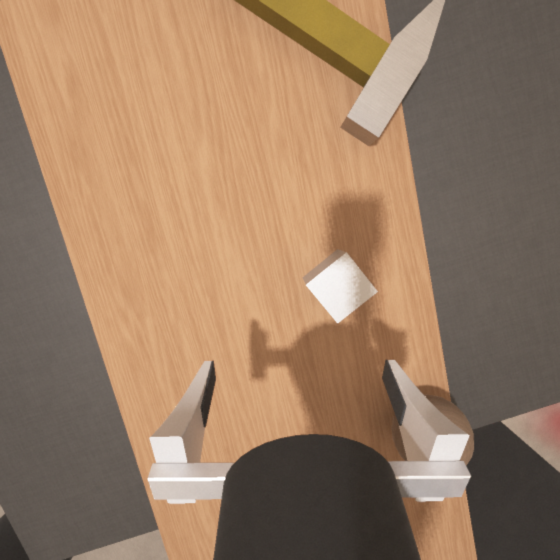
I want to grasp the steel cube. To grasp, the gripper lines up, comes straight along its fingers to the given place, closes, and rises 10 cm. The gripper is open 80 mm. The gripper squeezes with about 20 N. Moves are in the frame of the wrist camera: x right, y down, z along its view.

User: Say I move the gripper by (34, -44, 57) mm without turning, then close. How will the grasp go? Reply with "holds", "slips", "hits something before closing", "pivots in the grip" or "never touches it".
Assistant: holds

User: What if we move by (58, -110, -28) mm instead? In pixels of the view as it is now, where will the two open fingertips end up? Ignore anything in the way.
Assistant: (348, 109) and (551, 109)

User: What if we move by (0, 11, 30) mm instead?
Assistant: (225, 374) and (367, 373)
